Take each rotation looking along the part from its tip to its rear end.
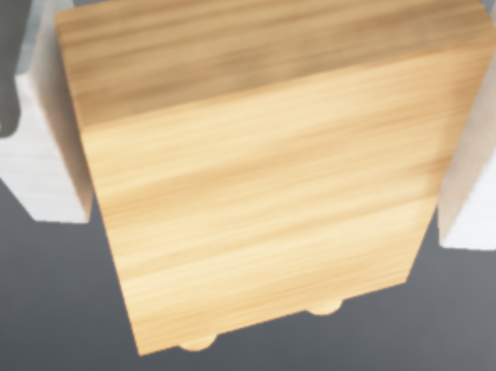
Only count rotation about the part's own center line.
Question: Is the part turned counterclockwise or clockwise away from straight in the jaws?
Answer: clockwise
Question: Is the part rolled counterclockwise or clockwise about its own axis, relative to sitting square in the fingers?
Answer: clockwise
